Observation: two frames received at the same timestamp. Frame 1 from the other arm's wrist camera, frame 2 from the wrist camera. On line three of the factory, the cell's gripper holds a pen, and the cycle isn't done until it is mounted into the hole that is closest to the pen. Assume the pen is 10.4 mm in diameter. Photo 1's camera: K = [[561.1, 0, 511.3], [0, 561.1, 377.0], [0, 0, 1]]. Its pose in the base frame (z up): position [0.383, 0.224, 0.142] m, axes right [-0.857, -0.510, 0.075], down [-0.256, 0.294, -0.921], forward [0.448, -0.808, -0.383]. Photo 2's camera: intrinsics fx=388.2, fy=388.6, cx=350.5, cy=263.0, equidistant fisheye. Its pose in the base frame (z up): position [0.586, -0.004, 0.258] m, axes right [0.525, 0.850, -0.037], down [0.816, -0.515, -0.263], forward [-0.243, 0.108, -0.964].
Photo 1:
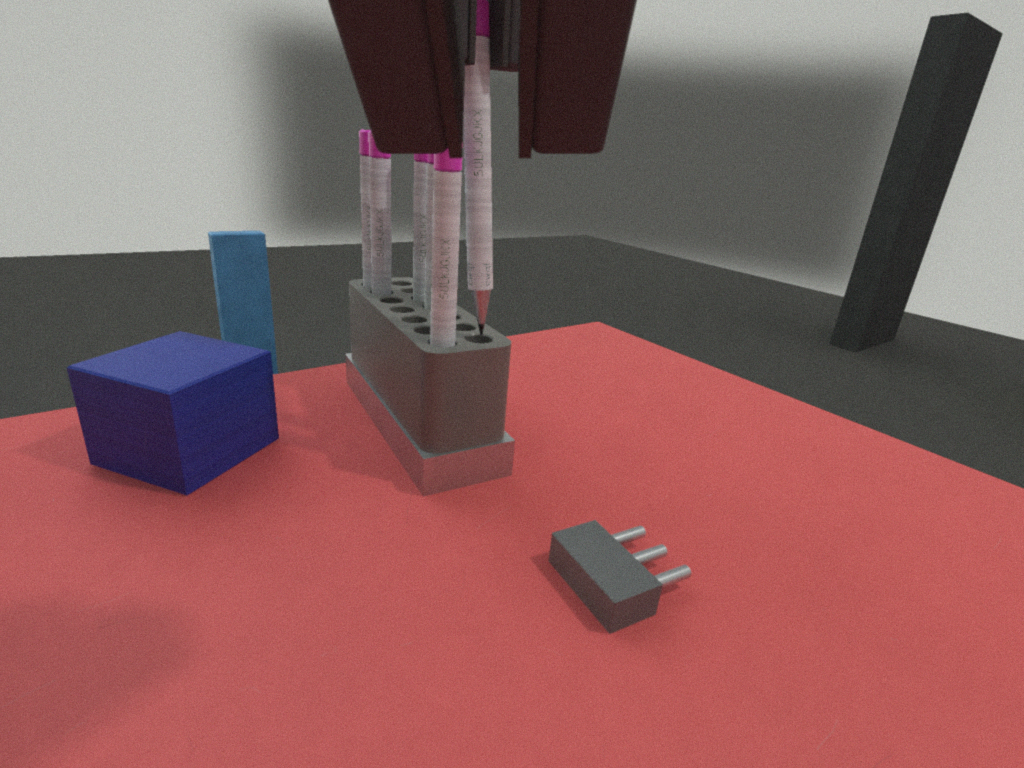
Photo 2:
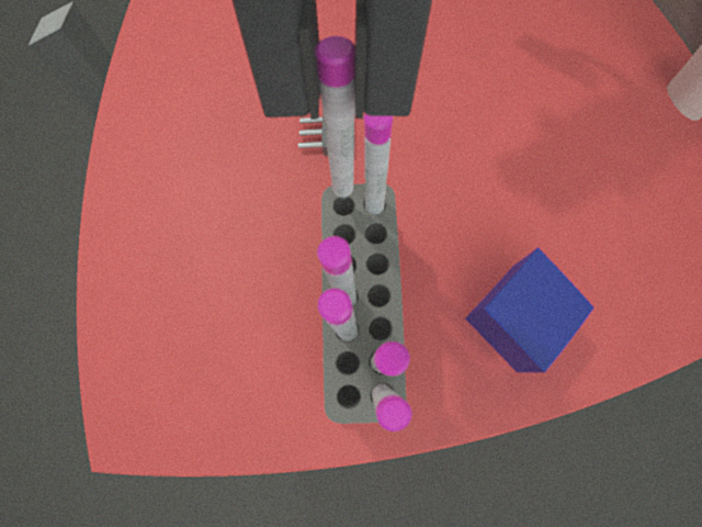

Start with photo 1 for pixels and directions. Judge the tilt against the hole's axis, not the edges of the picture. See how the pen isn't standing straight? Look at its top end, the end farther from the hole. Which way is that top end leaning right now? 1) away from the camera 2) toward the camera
1

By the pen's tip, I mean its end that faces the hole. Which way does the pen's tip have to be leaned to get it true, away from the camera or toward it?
Away

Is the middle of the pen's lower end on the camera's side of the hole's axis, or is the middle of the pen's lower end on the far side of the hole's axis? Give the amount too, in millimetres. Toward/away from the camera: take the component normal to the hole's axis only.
2 mm to the camera's side

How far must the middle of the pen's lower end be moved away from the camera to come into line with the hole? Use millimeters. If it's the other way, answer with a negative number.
2

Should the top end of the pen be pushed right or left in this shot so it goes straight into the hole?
Right.

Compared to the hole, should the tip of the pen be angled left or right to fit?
Left.

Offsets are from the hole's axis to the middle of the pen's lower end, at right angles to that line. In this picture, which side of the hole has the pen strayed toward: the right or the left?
It has strayed toward the right.

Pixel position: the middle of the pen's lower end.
[481, 334]

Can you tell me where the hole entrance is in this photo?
[479, 338]

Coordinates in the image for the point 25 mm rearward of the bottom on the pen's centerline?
[480, 275]

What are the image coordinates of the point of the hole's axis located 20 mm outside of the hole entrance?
[481, 292]

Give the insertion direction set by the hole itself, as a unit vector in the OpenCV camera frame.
[-0.08, 0.92, 0.38]

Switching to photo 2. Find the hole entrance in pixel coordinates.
[343, 205]

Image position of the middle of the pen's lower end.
[343, 200]

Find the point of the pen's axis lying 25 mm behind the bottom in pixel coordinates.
[342, 183]

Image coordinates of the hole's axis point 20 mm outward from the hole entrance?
[341, 189]

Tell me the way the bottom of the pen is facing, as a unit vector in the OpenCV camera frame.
[0.00, 0.17, 0.99]

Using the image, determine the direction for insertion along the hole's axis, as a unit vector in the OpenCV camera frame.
[0.04, 0.26, 0.96]

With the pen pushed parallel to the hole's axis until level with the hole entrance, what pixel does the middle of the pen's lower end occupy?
[343, 201]

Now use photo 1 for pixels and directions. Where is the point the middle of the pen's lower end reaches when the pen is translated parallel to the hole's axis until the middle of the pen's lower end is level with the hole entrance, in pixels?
[481, 339]
